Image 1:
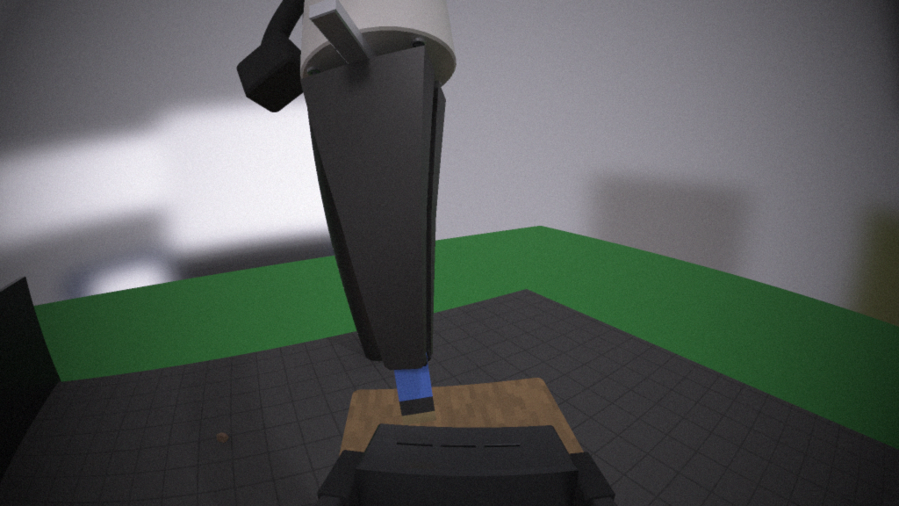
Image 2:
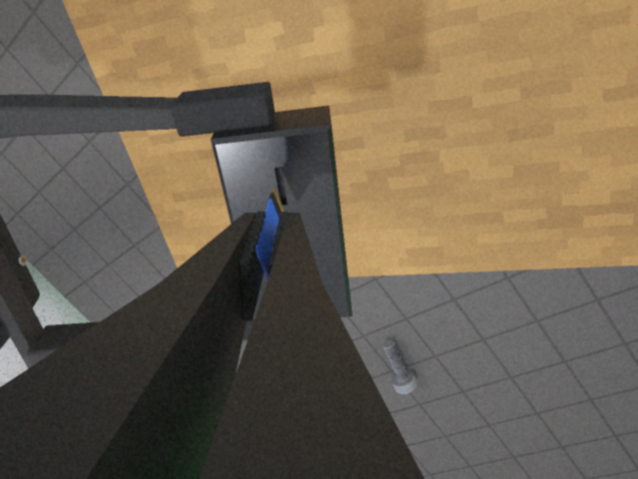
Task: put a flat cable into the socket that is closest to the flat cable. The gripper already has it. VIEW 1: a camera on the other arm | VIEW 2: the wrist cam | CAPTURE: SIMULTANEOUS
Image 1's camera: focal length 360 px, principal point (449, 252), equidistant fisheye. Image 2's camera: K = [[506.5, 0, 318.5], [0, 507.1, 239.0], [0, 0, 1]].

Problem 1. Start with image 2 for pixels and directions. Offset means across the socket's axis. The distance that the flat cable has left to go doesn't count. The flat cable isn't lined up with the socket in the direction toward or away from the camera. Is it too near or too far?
Too far

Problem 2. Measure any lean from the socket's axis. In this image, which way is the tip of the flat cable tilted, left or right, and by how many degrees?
Right, 3 degrees

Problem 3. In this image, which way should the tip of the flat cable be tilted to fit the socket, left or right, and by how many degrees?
Left, 3 degrees

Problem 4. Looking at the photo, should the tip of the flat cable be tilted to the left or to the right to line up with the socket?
To the left.

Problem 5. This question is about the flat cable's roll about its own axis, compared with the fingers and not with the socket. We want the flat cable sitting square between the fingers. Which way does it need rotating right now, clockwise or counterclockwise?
It needs rotating clockwise, by 19°.

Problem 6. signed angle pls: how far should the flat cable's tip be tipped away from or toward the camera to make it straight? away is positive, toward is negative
-7°

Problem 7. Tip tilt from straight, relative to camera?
7° away from the camera.

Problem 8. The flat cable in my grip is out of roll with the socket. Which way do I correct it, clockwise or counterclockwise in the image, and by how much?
Clockwise, by 12°.

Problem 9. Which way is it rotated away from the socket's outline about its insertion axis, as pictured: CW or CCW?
CCW
